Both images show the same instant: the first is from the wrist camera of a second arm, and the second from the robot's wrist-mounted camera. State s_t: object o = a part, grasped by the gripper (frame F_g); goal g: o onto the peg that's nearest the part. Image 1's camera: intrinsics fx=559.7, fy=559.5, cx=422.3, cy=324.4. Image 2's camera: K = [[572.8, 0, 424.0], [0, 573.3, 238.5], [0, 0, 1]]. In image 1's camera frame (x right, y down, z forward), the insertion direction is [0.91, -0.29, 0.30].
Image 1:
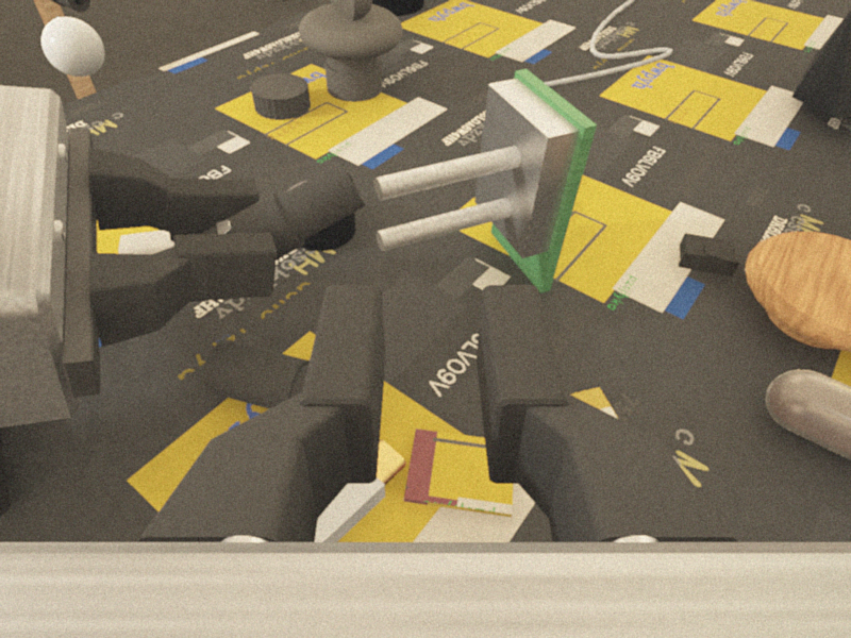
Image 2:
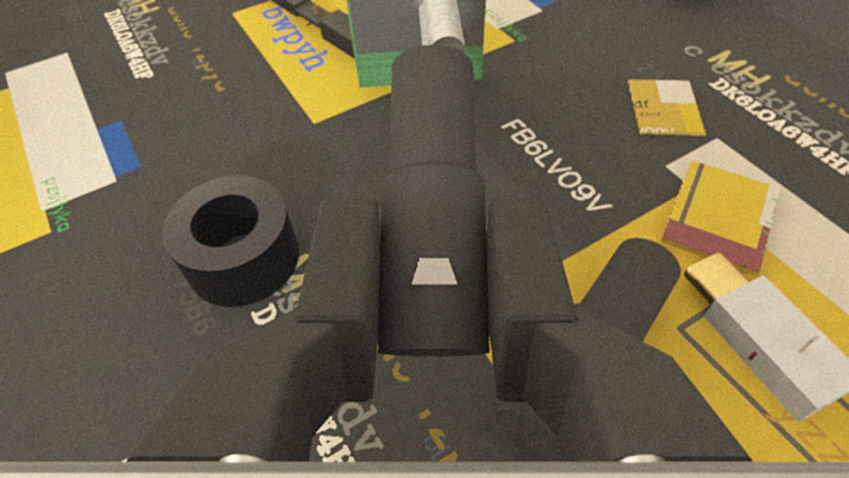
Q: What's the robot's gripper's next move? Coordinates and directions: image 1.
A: Swing the part's rear end 15 degrees toward the top of the picture and 17 degrees to the near side, pivoting on its leading end. Move the part 3.3 mm toward the bottom of the picture and 1.8 mm to the near side. Then slide it straight on.
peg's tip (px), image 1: (378,189)
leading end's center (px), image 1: (354,183)
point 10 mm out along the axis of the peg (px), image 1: (348,196)
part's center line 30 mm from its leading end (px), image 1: (271,229)
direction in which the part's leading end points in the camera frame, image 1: [0.88, -0.47, -0.05]
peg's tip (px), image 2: (447,52)
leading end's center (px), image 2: (432,67)
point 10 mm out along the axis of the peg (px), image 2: (452,84)
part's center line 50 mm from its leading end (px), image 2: (433,335)
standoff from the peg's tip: 6.8 mm
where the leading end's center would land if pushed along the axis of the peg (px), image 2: (430,46)
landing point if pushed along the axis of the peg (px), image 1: (374,179)
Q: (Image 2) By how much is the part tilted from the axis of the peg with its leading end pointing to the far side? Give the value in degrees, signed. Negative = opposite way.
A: -22
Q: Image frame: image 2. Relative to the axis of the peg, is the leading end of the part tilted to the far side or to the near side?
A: near side
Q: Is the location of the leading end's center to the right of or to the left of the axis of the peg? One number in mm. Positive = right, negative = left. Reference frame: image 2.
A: -3.2
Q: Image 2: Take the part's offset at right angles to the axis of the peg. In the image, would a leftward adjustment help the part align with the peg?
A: No
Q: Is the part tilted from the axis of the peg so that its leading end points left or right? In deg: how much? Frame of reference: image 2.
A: right, 6 degrees
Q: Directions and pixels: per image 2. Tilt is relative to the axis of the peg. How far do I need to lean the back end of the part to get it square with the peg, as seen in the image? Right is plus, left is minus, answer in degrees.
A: 6°
